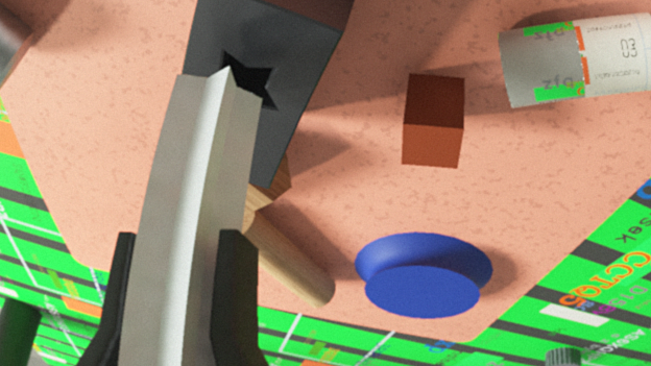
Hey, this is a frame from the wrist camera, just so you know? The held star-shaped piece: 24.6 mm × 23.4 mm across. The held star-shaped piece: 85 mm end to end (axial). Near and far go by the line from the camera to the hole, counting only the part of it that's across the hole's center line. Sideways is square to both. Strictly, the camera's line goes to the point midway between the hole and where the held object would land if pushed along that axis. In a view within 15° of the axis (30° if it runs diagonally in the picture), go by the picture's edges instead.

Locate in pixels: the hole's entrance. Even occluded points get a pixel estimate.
x=240, y=86
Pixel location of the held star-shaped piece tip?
x=217, y=91
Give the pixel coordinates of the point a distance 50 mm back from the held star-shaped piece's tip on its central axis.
x=183, y=264
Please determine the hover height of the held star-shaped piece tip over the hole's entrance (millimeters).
9 mm
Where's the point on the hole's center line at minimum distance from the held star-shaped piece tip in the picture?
x=231, y=107
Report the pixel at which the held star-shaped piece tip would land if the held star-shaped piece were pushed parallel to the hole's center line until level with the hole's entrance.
x=227, y=70
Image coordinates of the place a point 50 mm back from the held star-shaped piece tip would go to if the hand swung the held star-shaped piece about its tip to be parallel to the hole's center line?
x=152, y=246
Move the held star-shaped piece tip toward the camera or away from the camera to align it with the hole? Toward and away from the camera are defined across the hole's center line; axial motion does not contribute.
away
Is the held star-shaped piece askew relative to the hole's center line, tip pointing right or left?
left
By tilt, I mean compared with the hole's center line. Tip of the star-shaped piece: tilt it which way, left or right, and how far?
9° to the right
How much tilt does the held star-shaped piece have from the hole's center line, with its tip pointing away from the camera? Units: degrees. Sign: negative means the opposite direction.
-6
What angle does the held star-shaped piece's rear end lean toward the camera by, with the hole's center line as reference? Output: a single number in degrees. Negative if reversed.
-6
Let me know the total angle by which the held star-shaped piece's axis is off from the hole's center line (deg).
11°
